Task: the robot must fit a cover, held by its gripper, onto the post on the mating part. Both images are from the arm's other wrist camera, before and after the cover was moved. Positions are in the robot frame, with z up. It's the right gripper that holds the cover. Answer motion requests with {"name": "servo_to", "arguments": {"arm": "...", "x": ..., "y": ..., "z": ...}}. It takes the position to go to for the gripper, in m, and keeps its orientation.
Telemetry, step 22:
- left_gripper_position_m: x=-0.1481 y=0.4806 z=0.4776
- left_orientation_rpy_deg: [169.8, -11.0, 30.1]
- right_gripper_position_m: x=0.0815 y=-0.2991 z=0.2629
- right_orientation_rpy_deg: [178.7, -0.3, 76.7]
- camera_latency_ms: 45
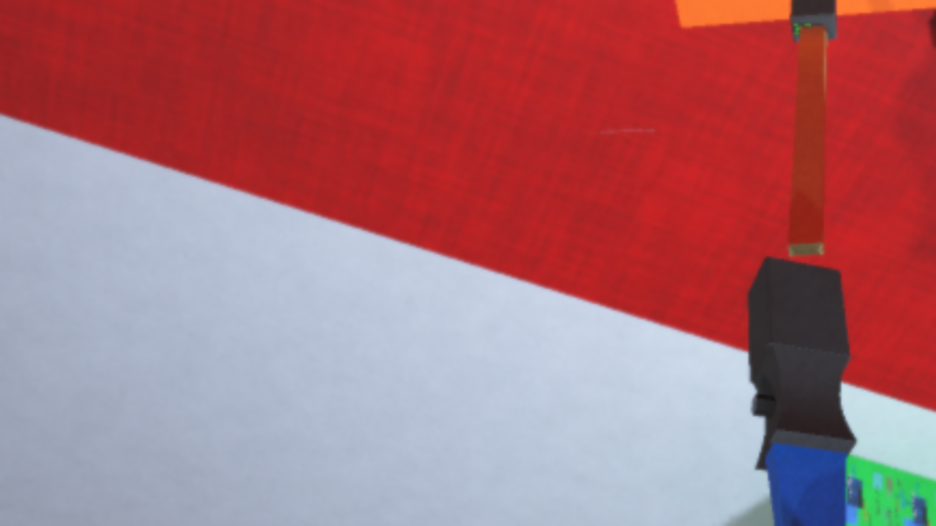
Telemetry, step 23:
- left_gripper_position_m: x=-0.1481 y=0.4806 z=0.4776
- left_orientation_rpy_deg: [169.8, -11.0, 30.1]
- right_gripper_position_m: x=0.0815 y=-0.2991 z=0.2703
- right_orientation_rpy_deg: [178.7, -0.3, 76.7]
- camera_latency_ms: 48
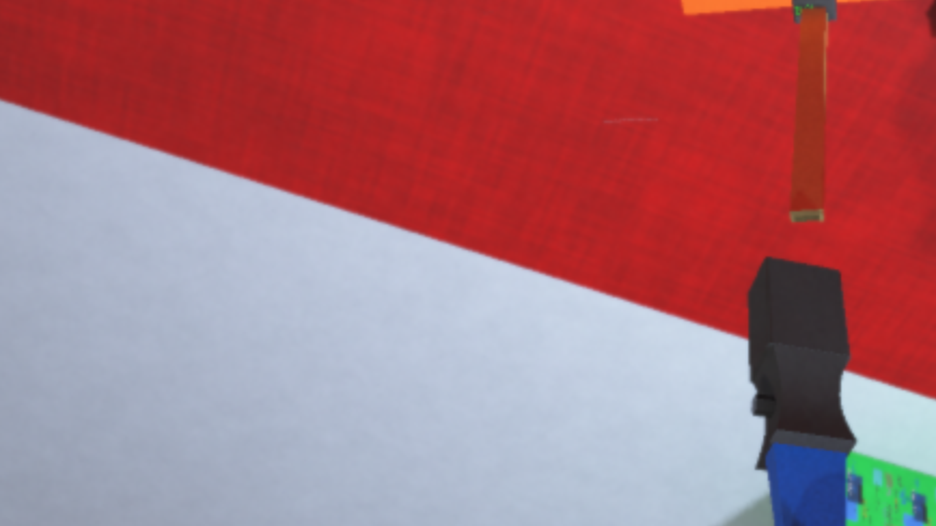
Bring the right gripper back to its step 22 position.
{"name": "servo_to", "arguments": {"arm": "right", "x": 0.0815, "y": -0.2991, "z": 0.2629}}
